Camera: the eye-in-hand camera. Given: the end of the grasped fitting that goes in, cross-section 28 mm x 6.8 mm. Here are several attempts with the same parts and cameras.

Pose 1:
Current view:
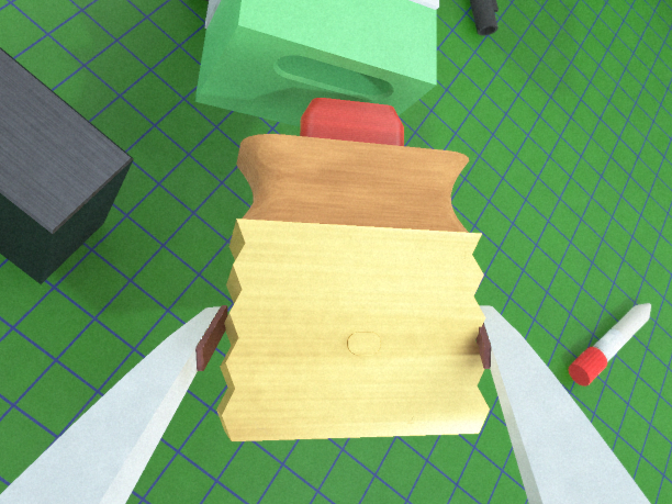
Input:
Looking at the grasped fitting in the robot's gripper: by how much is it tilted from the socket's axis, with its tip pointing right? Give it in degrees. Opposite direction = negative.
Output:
-2
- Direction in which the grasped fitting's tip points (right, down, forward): [-0.01, -0.95, 0.31]

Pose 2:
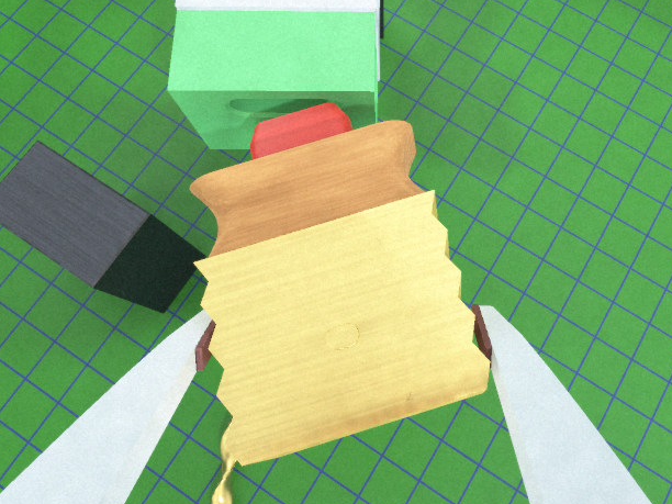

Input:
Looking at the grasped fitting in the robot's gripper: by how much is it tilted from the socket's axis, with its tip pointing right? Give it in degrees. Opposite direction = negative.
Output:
-15
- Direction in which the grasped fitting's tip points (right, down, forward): [-0.28, -0.89, 0.36]

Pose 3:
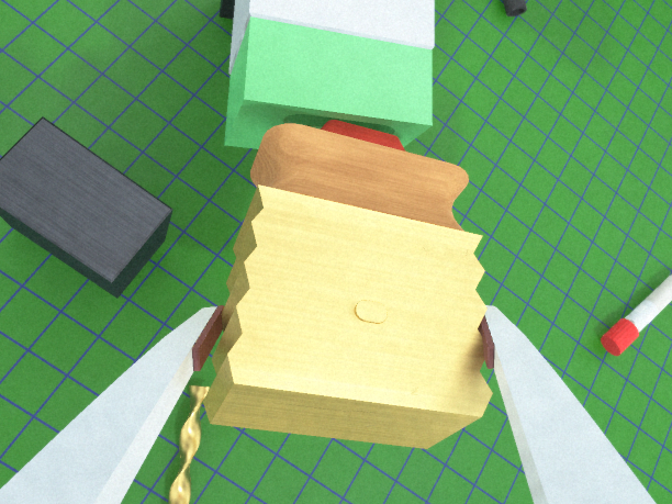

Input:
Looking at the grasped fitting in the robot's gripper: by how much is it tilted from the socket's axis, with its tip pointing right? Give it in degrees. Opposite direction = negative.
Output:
+2
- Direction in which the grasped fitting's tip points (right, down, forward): [0.01, -0.80, 0.60]

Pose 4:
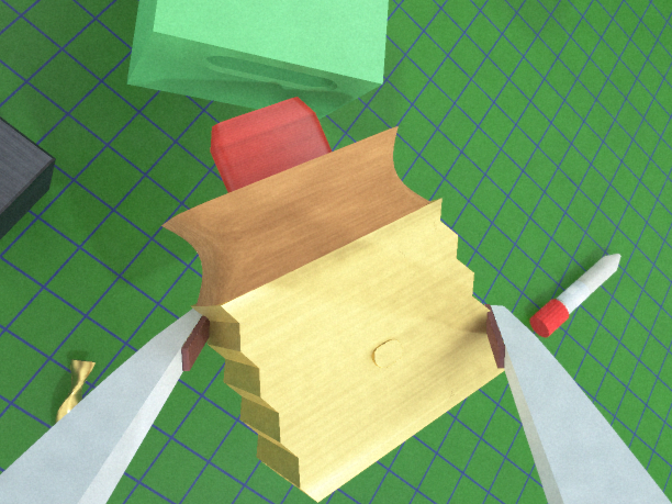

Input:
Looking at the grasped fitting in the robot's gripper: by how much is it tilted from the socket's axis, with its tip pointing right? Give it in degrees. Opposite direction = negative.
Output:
-29
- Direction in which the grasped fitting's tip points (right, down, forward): [-0.39, -0.92, -0.02]

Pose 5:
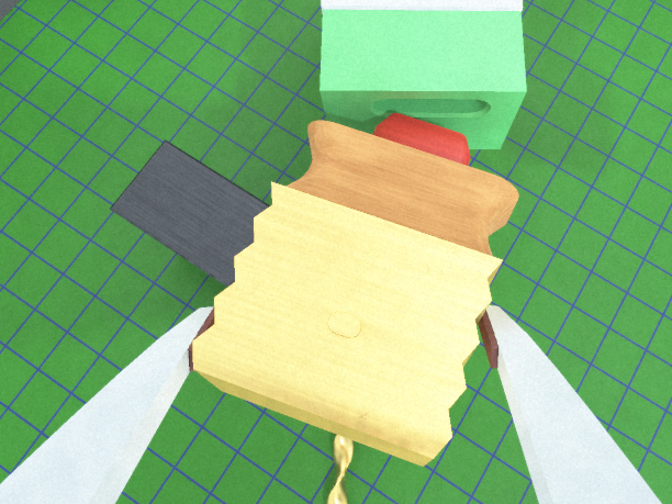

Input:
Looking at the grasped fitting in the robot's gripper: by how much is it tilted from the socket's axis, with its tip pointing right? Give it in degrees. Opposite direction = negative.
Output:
+19
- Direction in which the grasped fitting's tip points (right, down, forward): [0.32, -0.83, 0.45]

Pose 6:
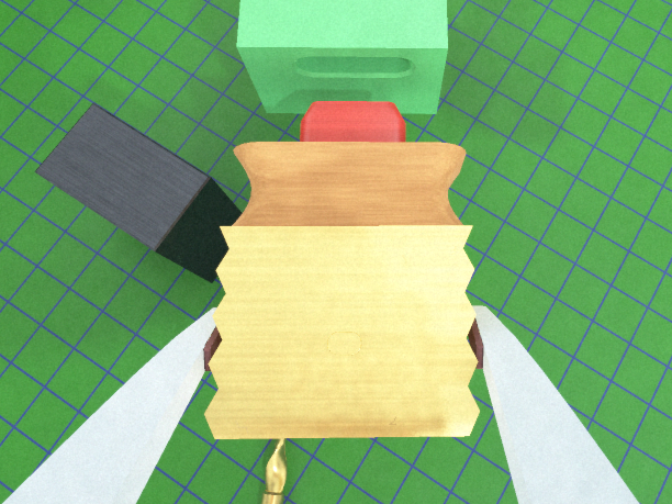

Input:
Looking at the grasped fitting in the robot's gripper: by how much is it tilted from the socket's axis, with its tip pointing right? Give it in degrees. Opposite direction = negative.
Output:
0
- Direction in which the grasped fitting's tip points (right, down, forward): [-0.01, -0.95, 0.31]

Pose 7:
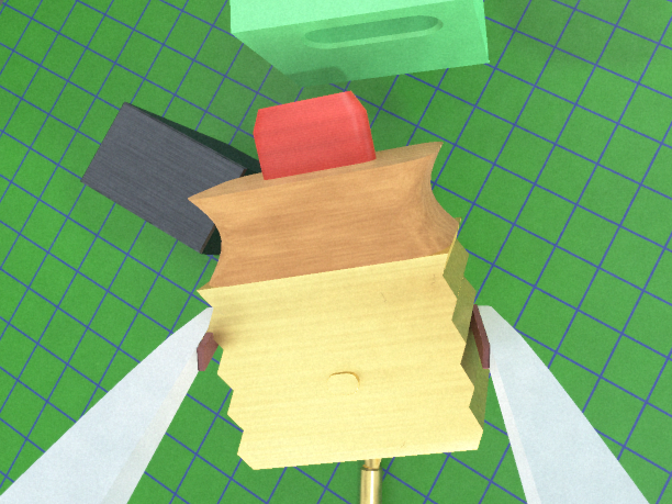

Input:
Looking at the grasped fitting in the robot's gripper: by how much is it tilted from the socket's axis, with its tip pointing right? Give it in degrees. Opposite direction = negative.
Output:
-9
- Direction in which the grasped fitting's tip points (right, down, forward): [-0.20, -0.97, -0.13]
